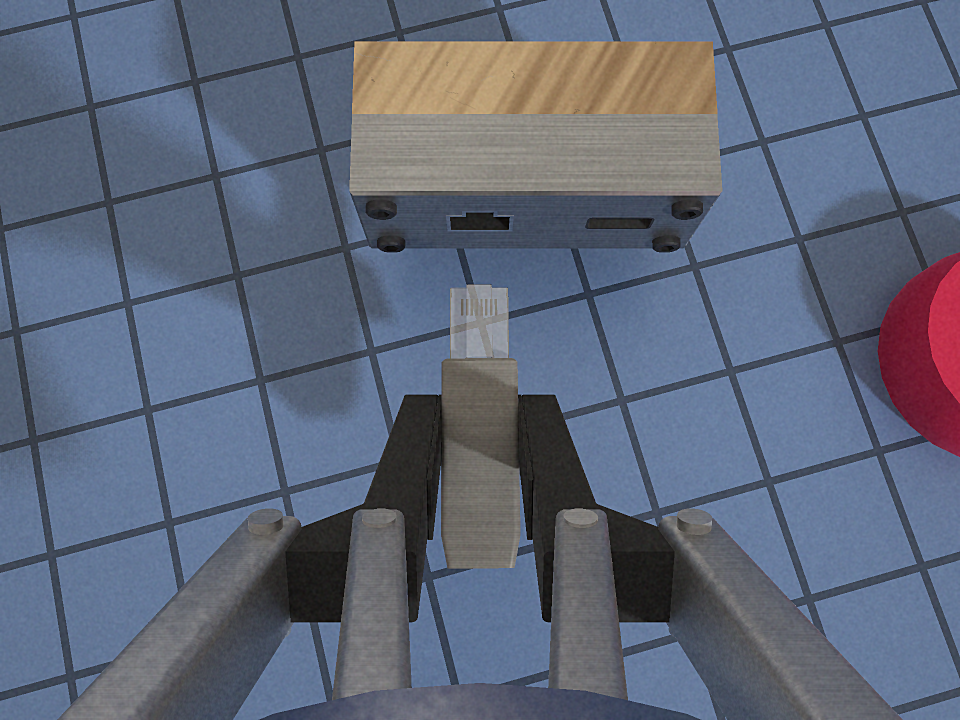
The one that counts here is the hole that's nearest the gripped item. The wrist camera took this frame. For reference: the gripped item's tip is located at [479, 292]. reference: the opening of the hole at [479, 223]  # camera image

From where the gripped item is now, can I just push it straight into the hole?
Yes. It's lined up and straight, so slide it straight in.
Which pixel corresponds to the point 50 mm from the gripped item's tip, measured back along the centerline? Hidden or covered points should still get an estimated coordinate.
[480, 543]
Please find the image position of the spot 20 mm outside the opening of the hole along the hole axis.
[479, 316]
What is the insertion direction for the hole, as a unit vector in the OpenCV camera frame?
[0.00, -0.98, 0.22]
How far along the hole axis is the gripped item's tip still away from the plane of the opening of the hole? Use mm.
15 mm
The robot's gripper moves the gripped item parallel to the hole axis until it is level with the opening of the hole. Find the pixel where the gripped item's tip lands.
[479, 223]
